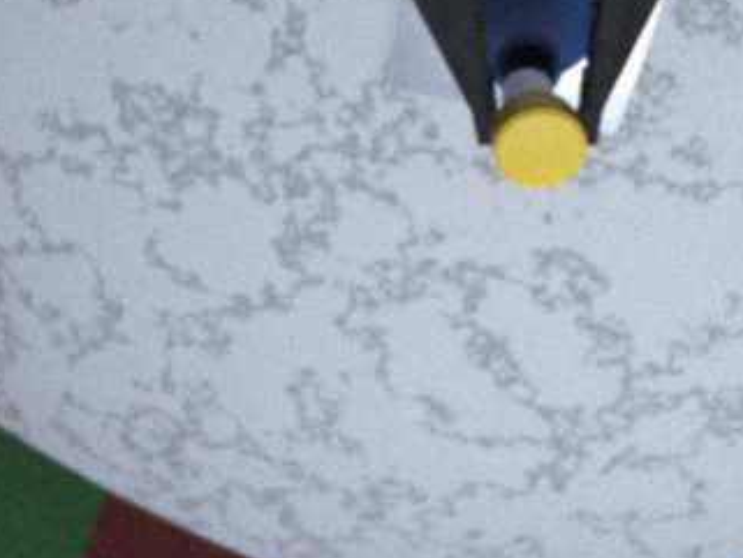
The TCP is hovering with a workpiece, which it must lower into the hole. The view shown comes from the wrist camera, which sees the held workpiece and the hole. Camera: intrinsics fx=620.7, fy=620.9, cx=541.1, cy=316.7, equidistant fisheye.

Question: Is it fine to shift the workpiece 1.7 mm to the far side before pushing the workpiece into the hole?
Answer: Not yet. That move goes the wrong way. Tilt the workpiece's tail end 7 degrees left and 4 degrees to the near side, pivoting on its tip. Shift the workpiece 1.7 mm to the near side. Then slide it straight in.
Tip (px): (526, 92)
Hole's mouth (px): (527, 69)
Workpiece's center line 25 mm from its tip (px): (538, 142)
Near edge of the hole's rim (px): (528, 43)
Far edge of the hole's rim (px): (526, 94)
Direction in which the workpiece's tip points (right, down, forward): [-0.12, -0.73, 0.67]
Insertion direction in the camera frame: [-0.01, -0.68, 0.73]
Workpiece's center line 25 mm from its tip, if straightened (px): (525, 135)
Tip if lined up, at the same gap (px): (527, 86)
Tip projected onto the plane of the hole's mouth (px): (527, 74)
